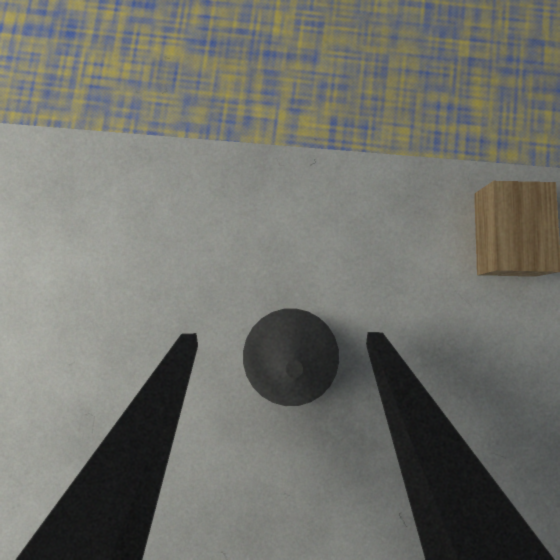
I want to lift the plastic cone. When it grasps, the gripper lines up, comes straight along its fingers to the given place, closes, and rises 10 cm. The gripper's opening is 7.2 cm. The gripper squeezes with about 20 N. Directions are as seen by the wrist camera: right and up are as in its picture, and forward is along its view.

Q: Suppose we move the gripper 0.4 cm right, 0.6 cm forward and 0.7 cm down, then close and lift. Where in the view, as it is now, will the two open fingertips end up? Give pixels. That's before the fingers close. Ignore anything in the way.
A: (208, 351) and (372, 350)

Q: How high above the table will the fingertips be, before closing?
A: 2.4 cm

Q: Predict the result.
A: It's held firmly, and lifts cleanly.

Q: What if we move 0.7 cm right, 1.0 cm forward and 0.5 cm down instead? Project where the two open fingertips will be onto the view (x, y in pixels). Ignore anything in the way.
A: (216, 346) and (376, 345)

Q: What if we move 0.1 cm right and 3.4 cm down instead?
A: (199, 418) and (369, 418)
